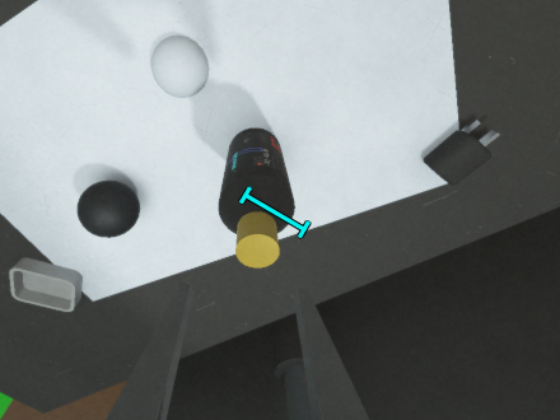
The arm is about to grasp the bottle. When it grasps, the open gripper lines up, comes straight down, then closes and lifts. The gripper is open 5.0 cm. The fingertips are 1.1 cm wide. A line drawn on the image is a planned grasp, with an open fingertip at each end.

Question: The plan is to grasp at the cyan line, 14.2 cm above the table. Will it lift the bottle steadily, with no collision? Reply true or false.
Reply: false
